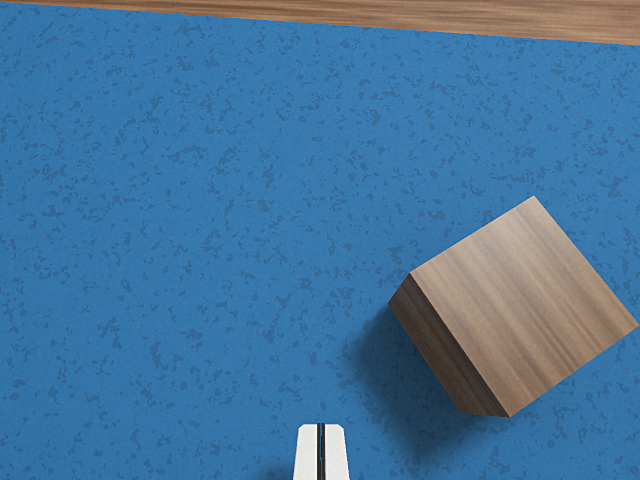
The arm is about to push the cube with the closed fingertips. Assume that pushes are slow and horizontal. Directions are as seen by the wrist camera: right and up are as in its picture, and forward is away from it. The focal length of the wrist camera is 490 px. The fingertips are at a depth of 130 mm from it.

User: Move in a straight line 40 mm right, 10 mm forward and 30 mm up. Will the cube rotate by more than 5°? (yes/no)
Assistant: yes
